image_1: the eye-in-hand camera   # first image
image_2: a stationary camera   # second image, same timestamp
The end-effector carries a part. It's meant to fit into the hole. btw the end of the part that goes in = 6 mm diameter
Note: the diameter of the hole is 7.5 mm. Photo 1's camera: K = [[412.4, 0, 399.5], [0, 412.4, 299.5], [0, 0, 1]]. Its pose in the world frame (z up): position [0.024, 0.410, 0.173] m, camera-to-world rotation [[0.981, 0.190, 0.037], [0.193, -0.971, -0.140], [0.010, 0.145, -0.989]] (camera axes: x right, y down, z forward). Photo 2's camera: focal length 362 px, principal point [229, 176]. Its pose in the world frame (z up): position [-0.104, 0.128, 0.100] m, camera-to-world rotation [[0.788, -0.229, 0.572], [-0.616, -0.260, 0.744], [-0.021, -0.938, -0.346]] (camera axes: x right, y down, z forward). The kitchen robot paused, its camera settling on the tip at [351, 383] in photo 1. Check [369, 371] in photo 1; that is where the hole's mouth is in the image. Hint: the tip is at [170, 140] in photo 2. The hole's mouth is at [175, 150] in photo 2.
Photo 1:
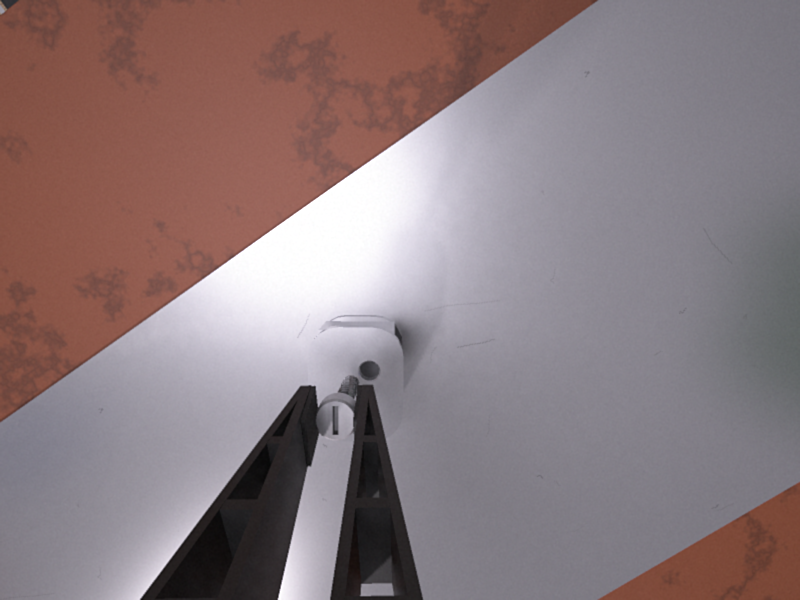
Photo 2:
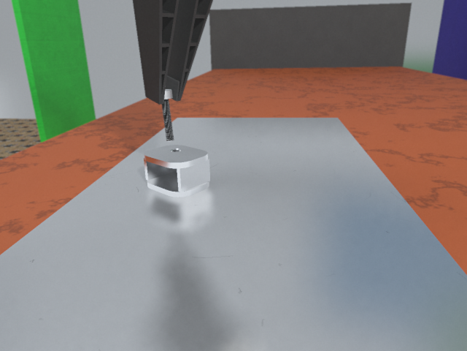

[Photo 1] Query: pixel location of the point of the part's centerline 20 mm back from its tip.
[343, 401]
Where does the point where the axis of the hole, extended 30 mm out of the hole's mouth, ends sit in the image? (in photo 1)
[362, 403]
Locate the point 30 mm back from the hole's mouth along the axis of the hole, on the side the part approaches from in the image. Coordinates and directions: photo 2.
[172, 110]
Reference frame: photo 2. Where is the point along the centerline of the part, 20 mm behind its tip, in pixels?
[166, 113]
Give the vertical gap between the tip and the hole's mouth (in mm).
9 mm
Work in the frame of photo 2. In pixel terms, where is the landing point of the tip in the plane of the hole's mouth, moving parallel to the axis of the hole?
[171, 152]
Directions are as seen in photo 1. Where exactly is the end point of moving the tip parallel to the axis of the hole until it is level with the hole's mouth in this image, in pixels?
[353, 374]
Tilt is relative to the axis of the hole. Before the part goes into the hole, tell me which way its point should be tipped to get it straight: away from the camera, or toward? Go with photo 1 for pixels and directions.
Toward
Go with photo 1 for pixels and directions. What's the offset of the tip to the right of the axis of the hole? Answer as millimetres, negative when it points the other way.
-5
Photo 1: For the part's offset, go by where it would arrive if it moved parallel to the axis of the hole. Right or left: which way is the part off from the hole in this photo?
It's off to the left.
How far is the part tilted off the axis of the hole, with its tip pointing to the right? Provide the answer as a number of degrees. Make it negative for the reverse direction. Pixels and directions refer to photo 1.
1
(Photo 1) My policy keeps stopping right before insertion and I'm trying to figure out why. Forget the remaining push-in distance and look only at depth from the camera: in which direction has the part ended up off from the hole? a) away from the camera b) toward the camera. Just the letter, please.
a
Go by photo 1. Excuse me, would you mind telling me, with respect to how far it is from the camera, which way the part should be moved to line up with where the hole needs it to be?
Nearer the camera
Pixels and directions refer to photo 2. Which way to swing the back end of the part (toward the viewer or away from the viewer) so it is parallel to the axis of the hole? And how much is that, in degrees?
toward, 3°
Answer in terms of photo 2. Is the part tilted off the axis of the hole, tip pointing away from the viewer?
no
